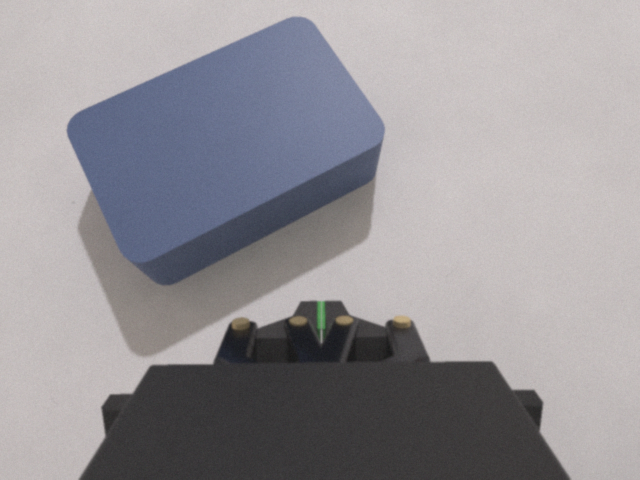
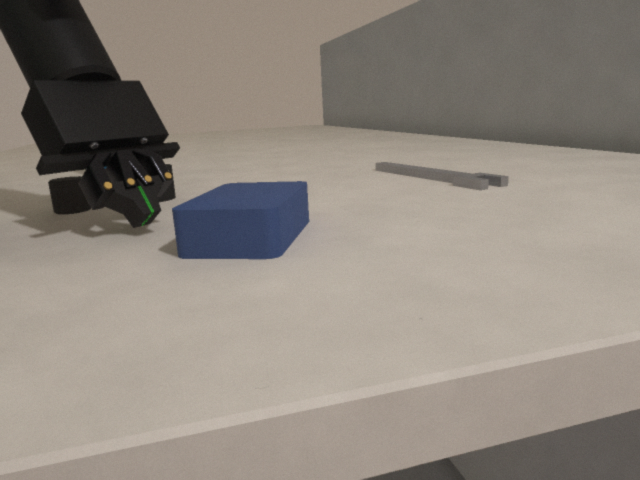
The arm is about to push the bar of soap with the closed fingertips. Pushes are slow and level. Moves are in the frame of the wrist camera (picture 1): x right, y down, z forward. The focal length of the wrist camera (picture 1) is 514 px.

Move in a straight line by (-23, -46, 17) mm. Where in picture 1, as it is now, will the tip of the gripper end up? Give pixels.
(255, 184)

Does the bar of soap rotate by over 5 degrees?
No
